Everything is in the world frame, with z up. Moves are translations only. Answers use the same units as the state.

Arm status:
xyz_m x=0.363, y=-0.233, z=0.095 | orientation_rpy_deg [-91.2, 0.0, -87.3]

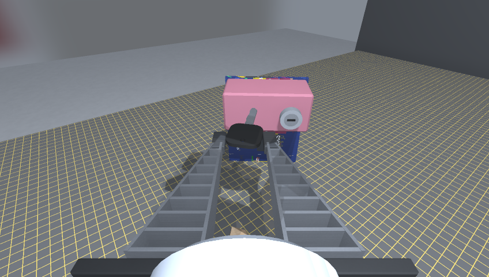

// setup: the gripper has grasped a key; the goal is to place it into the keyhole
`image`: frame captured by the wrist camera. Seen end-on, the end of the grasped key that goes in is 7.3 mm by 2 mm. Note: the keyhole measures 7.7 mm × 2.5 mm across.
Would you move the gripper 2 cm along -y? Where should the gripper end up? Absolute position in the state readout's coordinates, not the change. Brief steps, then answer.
Now at x=0.363, y=-0.233, z=0.095
Move by x=0.000, y=-0.020, z=0.000
x: 0.363 + 0.000 = 0.363
y: -0.233 - 0.020 = -0.253
z: 0.095 + 0.000 = 0.095
Final answer: x=0.363, y=-0.253, z=0.095
